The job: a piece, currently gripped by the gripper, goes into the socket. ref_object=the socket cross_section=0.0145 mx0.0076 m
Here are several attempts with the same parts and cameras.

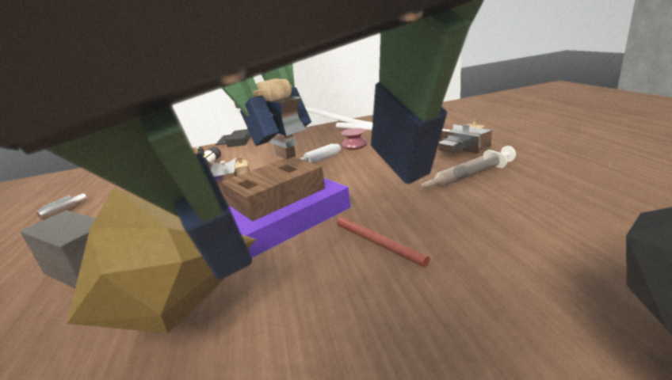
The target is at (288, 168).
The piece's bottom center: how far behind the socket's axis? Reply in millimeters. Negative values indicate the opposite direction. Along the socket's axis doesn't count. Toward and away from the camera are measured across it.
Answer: 0

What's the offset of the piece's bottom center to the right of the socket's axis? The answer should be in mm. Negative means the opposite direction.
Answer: 0

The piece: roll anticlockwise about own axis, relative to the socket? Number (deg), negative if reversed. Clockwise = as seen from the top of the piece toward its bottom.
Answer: 0

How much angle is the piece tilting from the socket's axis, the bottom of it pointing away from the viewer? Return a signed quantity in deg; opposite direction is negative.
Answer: 0

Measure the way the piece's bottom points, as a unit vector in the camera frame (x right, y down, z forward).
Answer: [0.12, 0.90, 0.42]

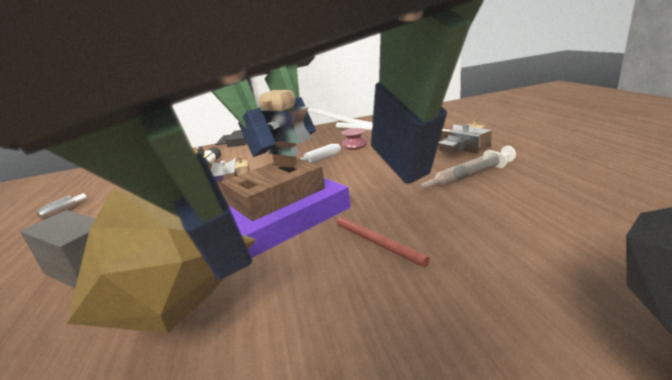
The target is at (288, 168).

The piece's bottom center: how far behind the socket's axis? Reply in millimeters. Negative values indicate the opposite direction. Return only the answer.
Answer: 3

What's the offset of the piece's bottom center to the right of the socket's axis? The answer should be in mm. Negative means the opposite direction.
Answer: -1

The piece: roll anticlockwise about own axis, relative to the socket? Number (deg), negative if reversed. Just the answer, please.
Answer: 25

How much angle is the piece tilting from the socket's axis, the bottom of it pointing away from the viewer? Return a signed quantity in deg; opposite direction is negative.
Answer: -1

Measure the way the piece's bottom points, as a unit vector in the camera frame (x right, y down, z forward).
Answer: [0.06, 0.92, 0.40]

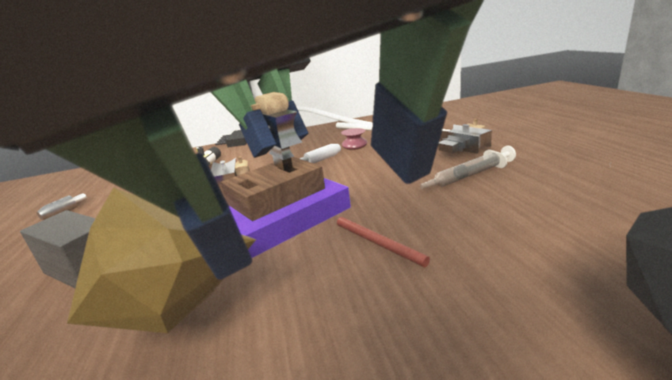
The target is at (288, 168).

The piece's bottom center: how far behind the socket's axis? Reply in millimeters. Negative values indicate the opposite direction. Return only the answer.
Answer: 5

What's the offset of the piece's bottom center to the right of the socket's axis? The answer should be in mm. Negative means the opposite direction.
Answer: -3

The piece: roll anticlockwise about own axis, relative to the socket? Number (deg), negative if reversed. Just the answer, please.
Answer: -4

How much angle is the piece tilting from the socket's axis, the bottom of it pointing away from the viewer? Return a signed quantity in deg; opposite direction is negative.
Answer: 0

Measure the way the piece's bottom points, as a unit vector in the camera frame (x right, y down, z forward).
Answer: [0.12, 0.90, 0.41]

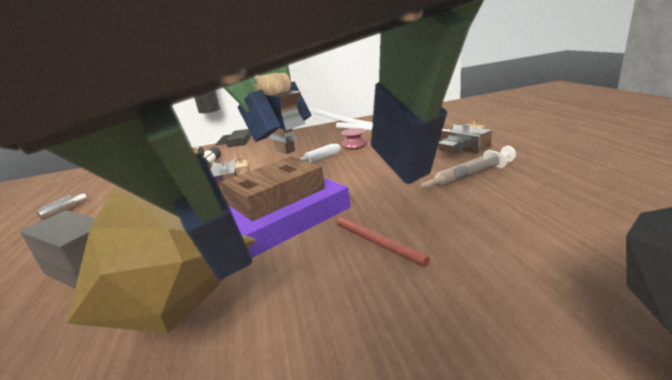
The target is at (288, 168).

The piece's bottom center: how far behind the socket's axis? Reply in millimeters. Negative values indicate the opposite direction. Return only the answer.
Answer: 0

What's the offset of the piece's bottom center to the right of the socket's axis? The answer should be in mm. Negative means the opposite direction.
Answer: 0

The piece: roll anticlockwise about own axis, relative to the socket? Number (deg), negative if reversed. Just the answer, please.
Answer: 0

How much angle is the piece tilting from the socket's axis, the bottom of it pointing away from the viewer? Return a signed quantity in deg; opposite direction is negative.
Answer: 0

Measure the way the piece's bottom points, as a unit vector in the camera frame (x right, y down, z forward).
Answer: [0.12, 0.90, 0.42]

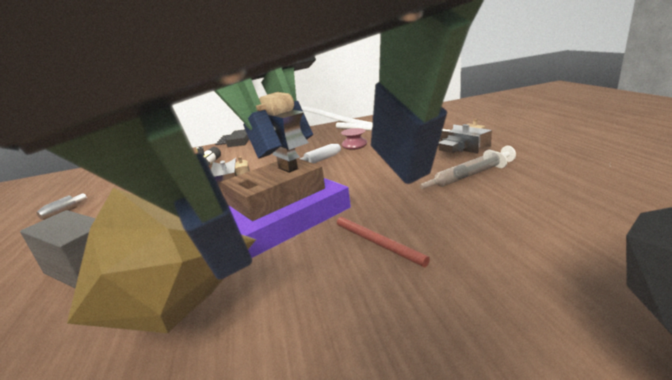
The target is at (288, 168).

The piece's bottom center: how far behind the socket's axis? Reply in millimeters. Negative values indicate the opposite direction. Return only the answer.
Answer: 0

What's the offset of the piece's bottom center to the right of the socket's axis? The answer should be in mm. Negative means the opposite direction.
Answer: 0

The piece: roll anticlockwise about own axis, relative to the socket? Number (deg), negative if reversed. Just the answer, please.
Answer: 0

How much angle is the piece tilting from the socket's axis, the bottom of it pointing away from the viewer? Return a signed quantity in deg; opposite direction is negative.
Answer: 0

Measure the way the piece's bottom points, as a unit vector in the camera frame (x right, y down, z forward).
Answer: [0.12, 0.90, 0.43]

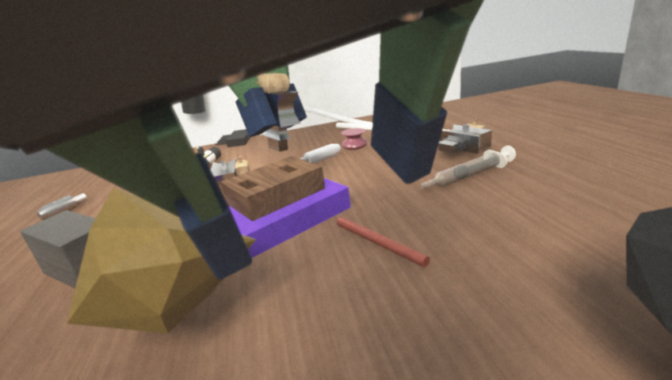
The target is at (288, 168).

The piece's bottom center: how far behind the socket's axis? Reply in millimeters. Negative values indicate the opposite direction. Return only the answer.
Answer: 8

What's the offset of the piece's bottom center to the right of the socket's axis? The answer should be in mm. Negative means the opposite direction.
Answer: -4

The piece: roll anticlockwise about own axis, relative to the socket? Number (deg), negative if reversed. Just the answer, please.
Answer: 0

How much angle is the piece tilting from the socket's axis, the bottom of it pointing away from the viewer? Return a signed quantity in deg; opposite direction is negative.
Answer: -2

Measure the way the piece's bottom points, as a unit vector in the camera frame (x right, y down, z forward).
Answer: [0.03, 0.93, 0.37]

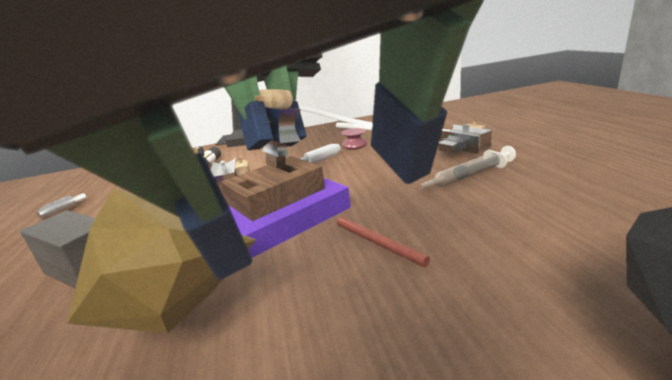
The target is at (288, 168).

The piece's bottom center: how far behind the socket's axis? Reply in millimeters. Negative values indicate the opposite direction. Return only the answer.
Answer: -1

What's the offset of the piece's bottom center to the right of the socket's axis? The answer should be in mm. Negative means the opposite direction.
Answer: -8

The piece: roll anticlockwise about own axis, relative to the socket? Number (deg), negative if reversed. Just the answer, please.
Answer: -1

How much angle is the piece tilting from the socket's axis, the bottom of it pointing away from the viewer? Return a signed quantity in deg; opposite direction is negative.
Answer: -6

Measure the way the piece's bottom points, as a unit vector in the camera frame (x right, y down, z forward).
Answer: [-0.04, 0.95, 0.30]

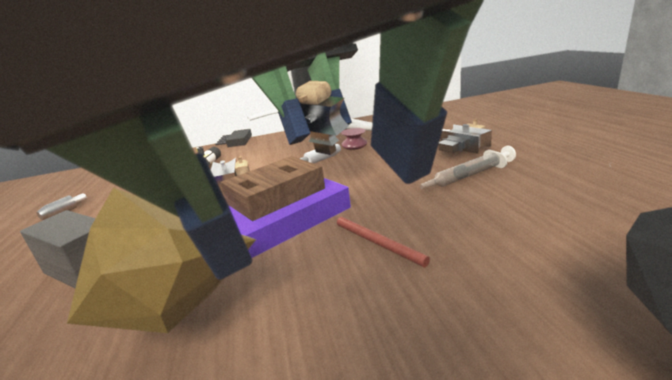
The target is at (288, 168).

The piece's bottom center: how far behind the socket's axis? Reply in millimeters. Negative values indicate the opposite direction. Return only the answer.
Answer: 14

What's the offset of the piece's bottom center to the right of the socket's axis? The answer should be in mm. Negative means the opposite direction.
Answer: 28

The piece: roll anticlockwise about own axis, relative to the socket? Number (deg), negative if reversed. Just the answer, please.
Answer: 13

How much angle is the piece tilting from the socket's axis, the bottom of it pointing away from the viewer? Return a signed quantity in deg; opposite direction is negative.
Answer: 8

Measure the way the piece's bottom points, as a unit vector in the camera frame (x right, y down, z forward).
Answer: [0.17, 0.82, 0.54]
